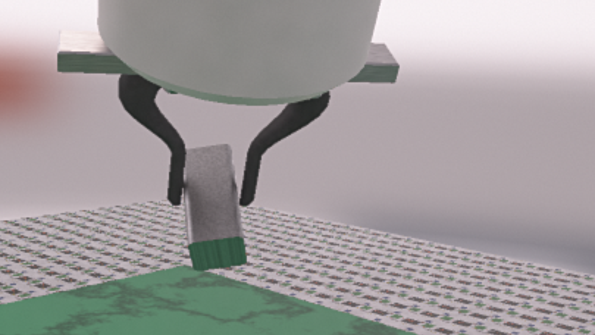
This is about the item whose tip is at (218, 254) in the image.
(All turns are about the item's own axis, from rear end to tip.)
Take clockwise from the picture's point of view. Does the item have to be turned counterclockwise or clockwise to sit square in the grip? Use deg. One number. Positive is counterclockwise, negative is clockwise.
-14
